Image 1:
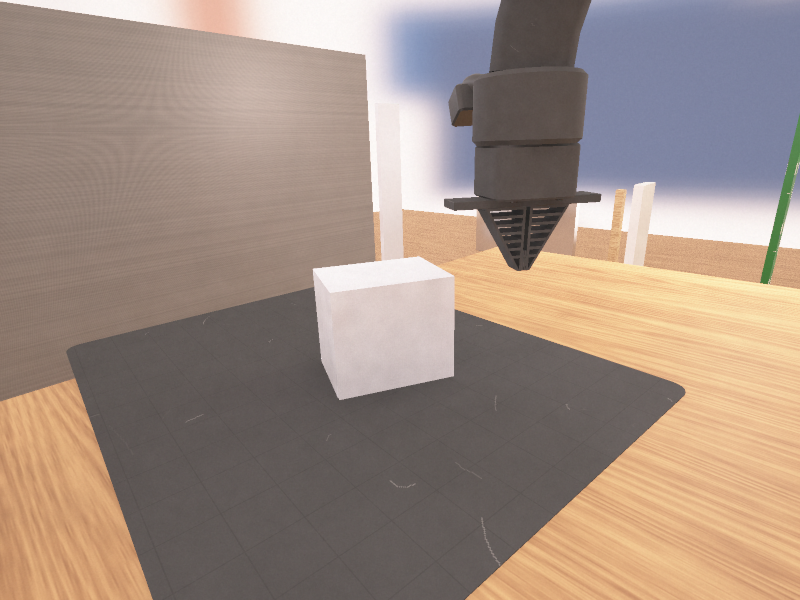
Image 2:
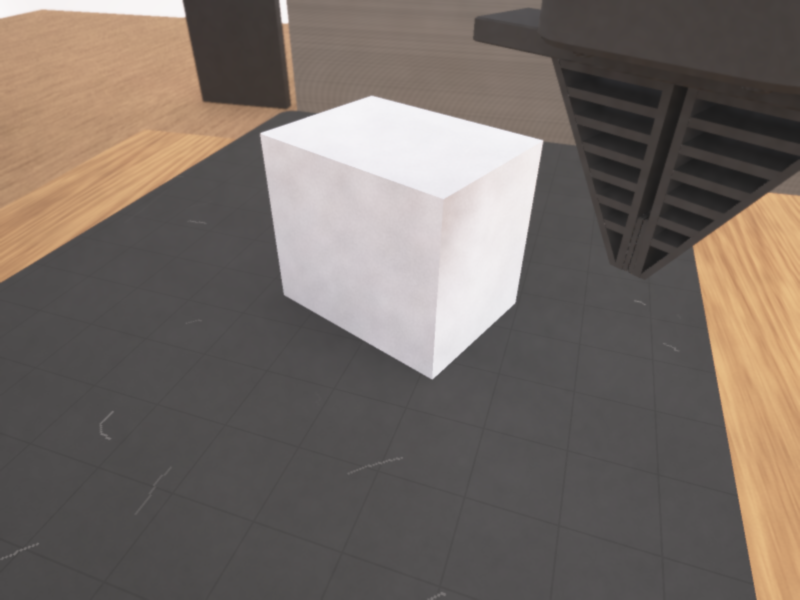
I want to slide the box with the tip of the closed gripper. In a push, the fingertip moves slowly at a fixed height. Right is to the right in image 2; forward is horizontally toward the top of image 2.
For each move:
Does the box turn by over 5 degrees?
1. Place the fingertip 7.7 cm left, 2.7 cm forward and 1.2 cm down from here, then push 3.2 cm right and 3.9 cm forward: Yes.
